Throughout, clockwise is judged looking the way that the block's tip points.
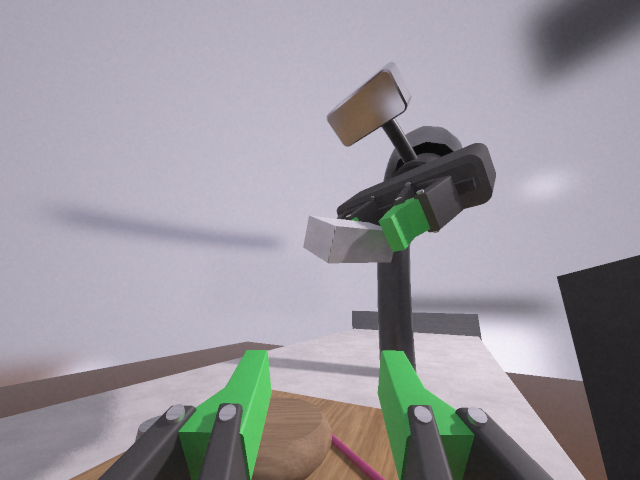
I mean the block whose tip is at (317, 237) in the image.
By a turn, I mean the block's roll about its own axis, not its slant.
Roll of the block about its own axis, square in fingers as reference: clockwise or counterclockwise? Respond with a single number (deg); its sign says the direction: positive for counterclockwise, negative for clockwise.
28

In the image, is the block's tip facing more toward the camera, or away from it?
Toward

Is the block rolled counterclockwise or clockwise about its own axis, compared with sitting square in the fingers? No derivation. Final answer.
Counterclockwise
